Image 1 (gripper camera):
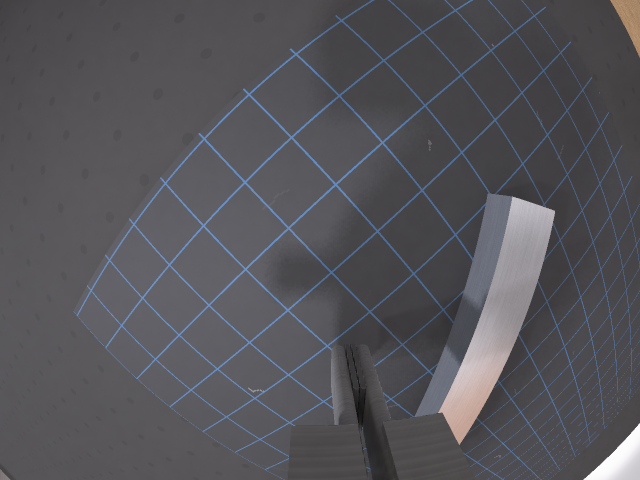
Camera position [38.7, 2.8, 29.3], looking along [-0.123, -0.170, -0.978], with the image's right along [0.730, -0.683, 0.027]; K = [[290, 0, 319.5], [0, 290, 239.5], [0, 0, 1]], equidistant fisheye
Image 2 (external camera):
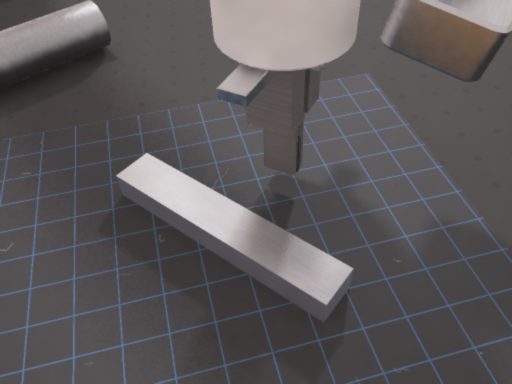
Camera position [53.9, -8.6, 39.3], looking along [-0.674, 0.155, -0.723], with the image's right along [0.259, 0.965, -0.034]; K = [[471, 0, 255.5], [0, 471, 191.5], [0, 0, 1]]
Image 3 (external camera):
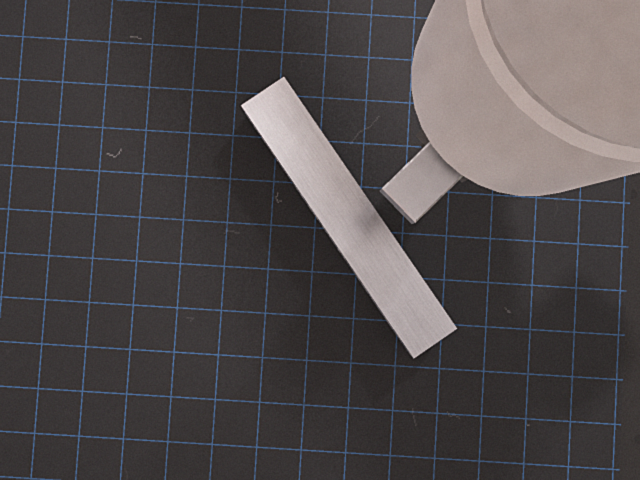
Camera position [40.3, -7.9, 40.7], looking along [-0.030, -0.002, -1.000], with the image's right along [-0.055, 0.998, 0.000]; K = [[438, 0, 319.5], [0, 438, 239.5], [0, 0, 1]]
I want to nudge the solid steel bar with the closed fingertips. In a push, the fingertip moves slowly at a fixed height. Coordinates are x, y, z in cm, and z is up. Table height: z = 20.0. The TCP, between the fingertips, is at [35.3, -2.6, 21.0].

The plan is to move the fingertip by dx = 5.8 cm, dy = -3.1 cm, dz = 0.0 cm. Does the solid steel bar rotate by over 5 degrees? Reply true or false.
true

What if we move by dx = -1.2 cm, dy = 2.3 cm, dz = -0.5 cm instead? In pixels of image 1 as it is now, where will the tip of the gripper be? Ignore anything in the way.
[279, 339]
